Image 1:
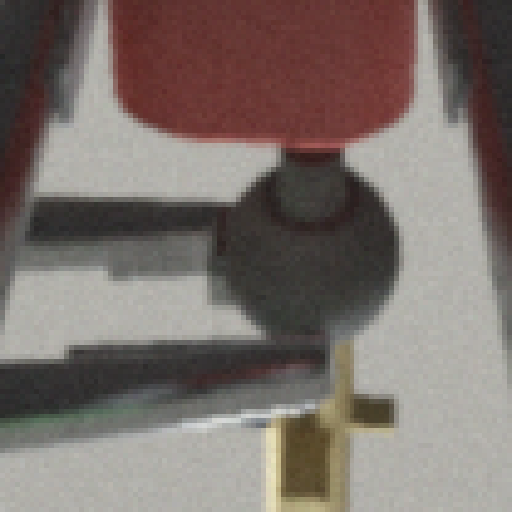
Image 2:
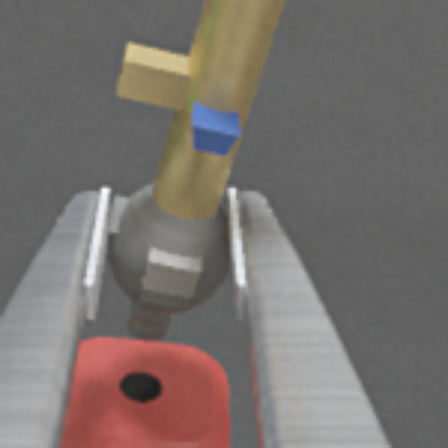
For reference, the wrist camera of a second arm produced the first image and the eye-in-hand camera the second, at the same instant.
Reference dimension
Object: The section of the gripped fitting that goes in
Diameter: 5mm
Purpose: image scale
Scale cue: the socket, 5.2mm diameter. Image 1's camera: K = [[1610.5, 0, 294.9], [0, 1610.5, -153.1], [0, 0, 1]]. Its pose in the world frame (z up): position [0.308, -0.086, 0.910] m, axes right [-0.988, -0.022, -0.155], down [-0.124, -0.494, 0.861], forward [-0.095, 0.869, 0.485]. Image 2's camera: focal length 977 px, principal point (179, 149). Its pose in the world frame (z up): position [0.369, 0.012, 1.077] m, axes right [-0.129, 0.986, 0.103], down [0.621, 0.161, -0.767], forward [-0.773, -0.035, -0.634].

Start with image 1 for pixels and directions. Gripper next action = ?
Tilt the gripped fitting's tail end 7 deg toward the camera, pivoting on its tip. Move the gripped fitting 3 mm left. Then guide it straight in.
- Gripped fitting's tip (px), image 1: (311, 143)
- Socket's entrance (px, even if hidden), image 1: (271, 69)
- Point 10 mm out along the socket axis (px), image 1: (273, 175)
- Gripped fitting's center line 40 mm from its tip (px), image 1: (309, 455)
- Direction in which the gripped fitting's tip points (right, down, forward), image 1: [0.00, -0.80, -0.59]
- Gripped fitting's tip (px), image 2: (146, 328)
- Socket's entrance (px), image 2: (141, 386)
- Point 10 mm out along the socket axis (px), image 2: (149, 322)
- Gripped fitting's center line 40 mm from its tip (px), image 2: (236, 27)
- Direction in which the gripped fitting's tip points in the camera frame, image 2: [-0.24, 0.83, 0.51]
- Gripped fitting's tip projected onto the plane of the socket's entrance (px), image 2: (140, 369)
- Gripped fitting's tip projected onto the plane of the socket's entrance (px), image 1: (311, 72)
